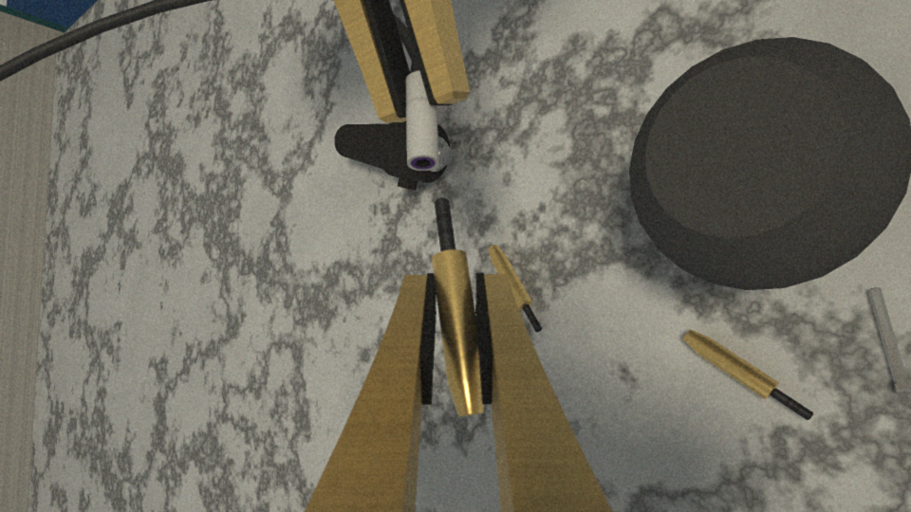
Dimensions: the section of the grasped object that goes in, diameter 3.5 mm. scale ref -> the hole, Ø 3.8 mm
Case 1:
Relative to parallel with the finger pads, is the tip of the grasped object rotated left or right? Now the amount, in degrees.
7 deg left
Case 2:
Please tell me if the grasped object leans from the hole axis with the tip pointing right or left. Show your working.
Tip at (441, 200)
30 mm back along its center line: (458, 325)
If it were straight, that would be at (445, 326)
The difference has a component of 12.8 px right
At about 4.65 px/mm, that's 12.8 / 4.65 = 2.8 mm
Its tail end leans asin(2.8 / 30) = 5° that way, so its tip points left
So: Left
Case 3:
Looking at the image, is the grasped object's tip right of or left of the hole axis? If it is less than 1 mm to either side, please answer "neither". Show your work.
Tip at (441, 200), hole at (422, 163)
Gap along the axis ≈ 9.0 mm
Pushed straight in, it lands at (440, 165)
Its miss has a component of 17.1 px right
Scale that way ≈ 4.23 px/mm
Offset = 17.1 / 4.23 = 4.0 mm
So: Right
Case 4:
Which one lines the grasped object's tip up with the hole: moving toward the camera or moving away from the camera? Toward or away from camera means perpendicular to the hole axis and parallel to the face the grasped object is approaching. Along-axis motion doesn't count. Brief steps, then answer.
Tip at (441, 200), hole at (422, 163)
Gap along the axis ≈ 9.0 mm
Pushed straight in, it lands at (440, 165)
Its miss has a component of 2.8 px away from the camera
Scale that way ≈ 2.08 px/mm
Offset = 2.8 / 2.08 = 1.3 mm
So: Toward
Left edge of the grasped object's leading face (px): (436, 200)
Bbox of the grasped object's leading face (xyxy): [436, 197, 446, 202]
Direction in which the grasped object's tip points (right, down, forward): [-0.13, -0.93, 0.33]
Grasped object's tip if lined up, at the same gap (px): (423, 197)
